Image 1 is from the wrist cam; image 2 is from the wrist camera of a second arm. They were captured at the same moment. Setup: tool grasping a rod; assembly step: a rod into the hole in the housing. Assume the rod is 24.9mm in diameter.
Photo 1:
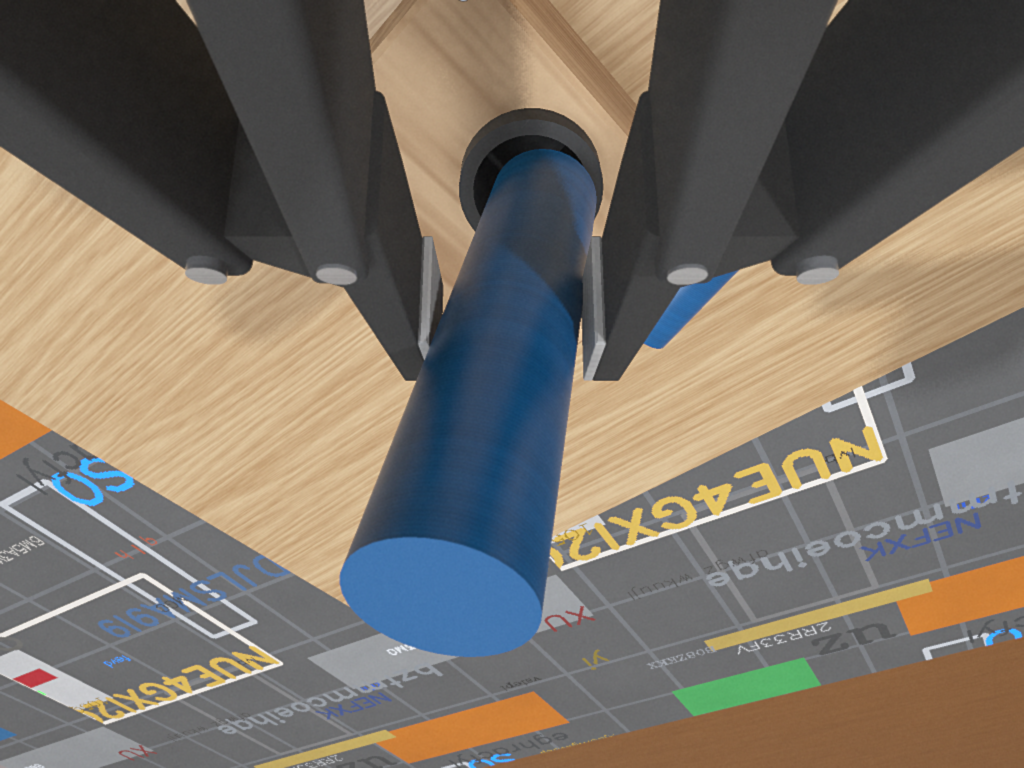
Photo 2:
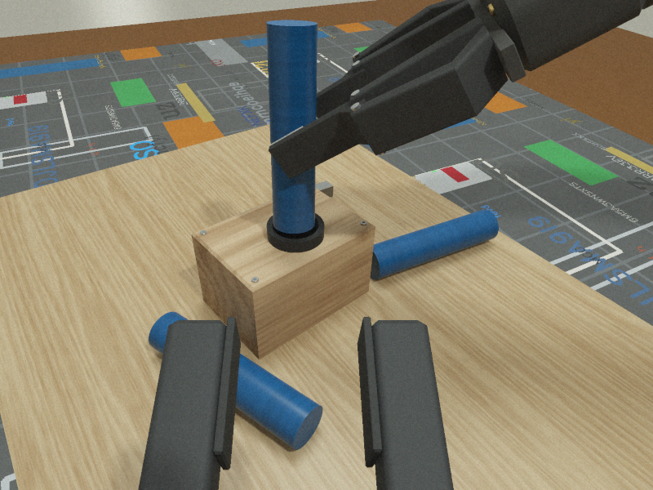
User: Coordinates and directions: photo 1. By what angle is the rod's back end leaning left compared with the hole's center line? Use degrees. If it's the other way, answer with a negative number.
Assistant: 8
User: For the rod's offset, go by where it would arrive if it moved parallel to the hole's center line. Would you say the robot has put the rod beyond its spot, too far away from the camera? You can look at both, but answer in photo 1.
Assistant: Yes
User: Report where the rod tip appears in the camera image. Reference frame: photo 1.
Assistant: x=544, y=200
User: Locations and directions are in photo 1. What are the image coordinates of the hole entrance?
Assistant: x=530, y=192
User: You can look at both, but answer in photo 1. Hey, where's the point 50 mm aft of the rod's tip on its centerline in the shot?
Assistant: x=513, y=319
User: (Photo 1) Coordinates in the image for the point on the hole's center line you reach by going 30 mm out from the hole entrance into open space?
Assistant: x=532, y=254
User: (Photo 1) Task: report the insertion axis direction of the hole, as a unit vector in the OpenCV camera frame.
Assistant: [0.01, -0.64, 0.77]
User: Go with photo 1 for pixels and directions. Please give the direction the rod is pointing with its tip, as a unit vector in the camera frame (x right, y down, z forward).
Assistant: [0.15, -0.64, 0.75]
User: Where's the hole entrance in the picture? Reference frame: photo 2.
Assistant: x=295, y=224
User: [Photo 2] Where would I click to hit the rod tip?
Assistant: x=294, y=223
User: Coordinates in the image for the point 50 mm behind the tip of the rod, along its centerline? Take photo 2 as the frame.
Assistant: x=293, y=142
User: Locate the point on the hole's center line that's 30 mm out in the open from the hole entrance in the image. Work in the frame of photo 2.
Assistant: x=294, y=182
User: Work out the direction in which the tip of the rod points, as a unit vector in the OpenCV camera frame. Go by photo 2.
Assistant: [-0.02, 0.86, 0.50]
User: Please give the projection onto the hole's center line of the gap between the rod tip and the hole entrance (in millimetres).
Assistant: 3 mm
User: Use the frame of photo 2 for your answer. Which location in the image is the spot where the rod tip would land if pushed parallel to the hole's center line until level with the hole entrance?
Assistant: x=294, y=227
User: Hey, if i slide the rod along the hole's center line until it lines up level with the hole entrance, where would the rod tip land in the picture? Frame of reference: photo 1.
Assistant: x=543, y=194
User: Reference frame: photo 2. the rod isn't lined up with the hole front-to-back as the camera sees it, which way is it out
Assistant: forward, toward the camera
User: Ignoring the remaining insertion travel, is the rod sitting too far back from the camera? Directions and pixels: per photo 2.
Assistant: No.
